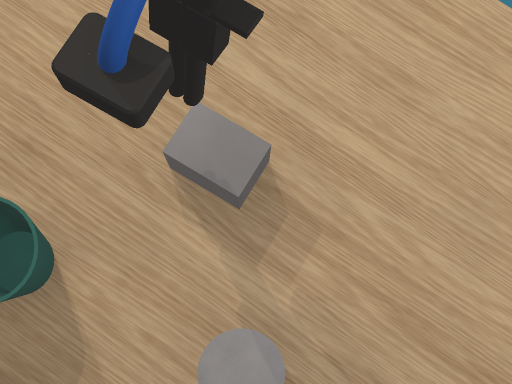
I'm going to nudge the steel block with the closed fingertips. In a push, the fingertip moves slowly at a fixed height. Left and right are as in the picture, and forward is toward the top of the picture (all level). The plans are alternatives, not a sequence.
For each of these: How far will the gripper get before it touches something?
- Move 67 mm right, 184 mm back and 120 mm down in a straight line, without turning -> About 215 mm
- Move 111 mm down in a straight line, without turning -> About 65 mm
